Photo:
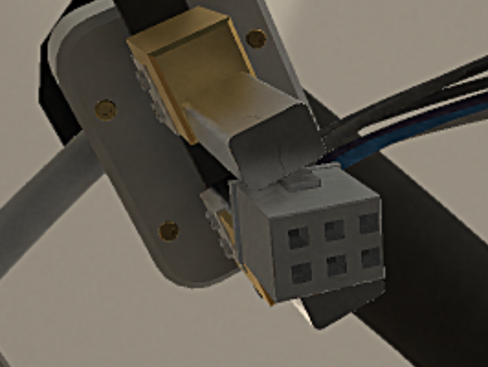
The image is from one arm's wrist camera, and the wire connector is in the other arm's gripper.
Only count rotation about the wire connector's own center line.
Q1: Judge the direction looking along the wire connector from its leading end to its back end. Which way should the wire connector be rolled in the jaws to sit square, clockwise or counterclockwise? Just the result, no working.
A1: Counterclockwise
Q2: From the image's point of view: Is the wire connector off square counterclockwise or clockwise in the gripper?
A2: Clockwise
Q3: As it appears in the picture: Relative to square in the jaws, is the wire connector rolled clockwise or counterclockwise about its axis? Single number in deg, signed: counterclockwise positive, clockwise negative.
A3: -18.6
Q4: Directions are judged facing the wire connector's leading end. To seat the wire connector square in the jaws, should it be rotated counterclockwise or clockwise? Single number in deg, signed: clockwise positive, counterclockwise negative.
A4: -18.6
